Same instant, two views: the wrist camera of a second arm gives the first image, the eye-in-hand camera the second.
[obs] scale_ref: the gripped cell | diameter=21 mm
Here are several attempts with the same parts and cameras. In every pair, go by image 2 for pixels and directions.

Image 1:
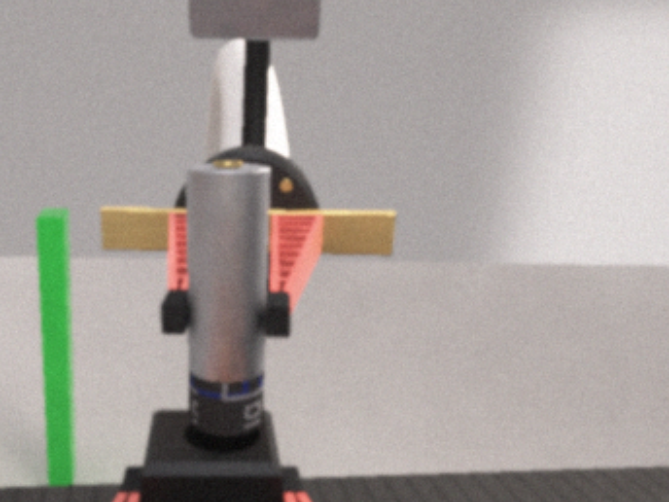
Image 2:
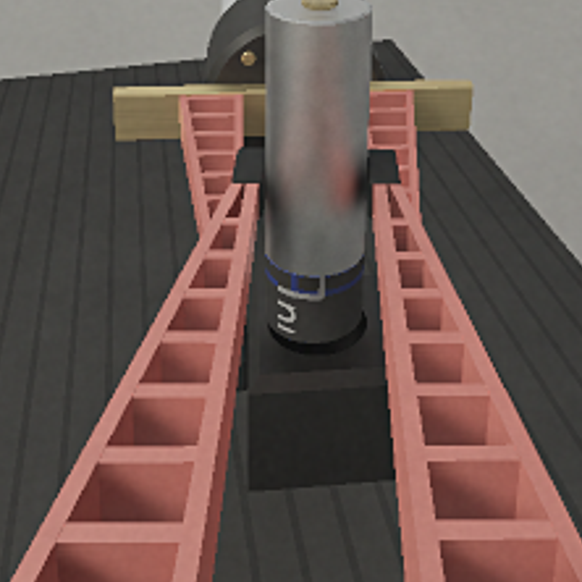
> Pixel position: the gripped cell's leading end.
(313, 312)

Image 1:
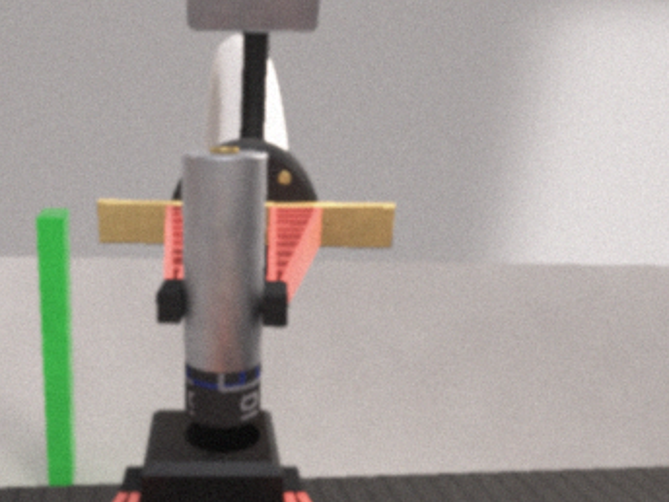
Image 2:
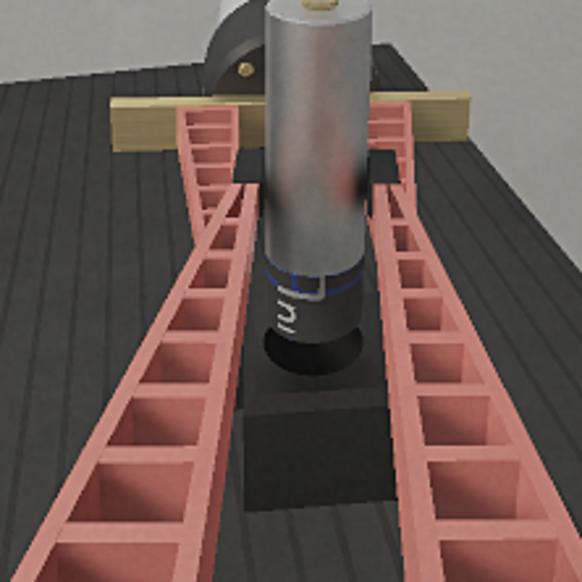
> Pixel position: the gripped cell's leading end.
(313, 312)
